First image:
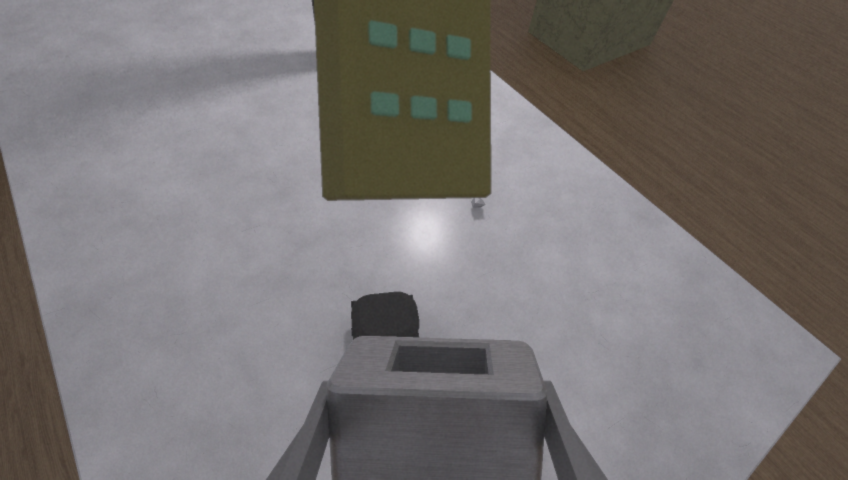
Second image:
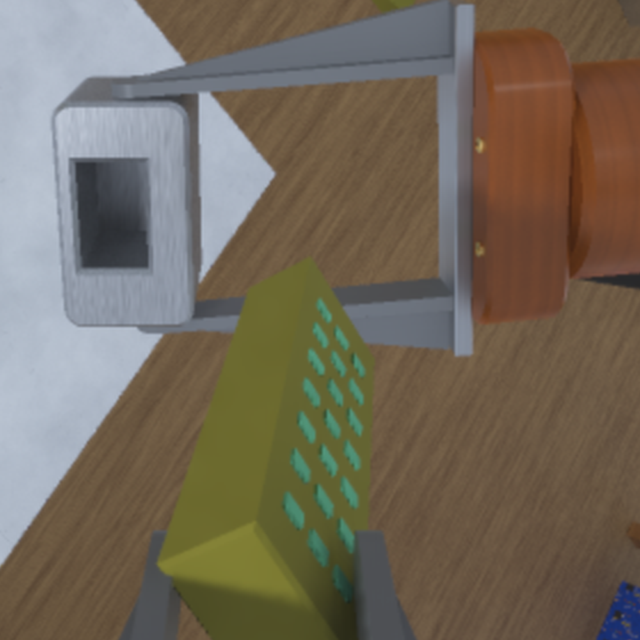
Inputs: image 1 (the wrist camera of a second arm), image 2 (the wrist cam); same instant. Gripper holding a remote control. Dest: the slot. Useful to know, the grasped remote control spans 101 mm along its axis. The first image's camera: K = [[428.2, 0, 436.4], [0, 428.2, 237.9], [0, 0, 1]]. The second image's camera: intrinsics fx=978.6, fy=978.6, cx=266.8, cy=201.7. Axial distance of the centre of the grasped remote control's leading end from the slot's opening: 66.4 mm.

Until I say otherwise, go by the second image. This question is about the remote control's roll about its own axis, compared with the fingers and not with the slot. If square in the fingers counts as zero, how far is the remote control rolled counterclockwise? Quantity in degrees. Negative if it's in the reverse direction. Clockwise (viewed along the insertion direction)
31
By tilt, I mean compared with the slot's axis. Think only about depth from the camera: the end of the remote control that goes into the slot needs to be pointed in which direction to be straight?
Away from the camera
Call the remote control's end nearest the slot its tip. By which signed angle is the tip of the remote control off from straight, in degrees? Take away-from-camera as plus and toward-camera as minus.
-3°
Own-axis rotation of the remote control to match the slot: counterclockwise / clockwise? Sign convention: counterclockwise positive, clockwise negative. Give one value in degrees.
-31
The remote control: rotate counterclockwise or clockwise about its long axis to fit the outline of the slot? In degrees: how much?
31° clockwise
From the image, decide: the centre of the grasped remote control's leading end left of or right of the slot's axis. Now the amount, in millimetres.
59.0 mm right
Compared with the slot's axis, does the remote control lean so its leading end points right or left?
right
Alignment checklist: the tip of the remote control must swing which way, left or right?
left
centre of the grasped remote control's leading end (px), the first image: (406, 199)
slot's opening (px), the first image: (440, 356)
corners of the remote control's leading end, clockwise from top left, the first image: (327, 200), (348, 200), (485, 197), (448, 198)
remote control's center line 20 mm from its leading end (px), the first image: (404, 101)
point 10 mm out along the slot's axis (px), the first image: (441, 331)
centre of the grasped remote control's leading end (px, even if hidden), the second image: (312, 321)
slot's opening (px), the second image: (111, 217)
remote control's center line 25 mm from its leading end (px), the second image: (303, 371)
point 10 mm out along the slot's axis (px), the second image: (106, 228)
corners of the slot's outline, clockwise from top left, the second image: (73, 163), (144, 163), (148, 270), (80, 270)
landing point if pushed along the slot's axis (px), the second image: (303, 232)
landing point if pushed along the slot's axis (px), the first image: (409, 472)
